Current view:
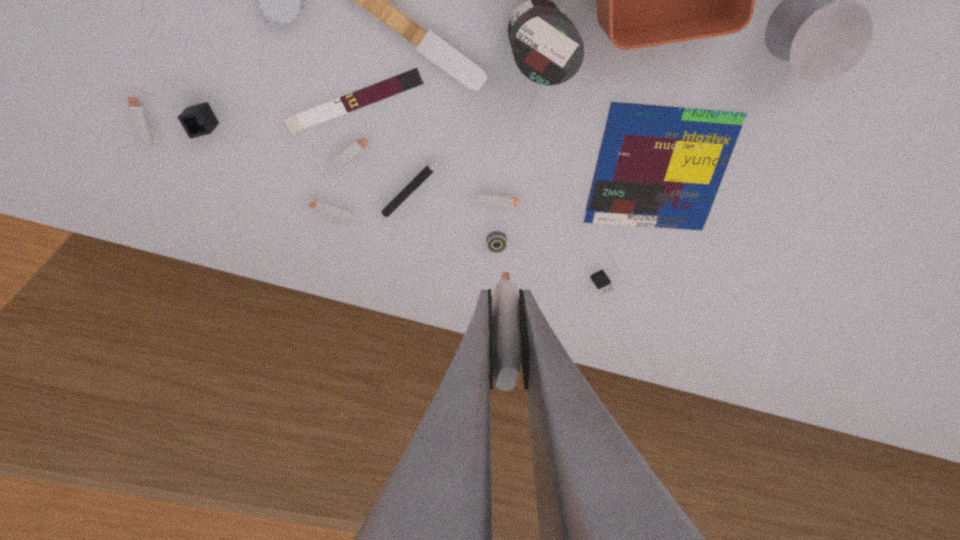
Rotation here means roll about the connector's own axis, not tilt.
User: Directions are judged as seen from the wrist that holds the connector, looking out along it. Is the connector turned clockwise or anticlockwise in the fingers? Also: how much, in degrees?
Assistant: clockwise, 11.5°

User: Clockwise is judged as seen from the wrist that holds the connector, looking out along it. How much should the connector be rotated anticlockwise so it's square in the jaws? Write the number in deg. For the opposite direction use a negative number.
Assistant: +11.5

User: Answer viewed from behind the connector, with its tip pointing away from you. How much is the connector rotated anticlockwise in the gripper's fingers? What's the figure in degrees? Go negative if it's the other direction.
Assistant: -11.5

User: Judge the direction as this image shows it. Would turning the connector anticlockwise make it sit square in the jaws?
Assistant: yes
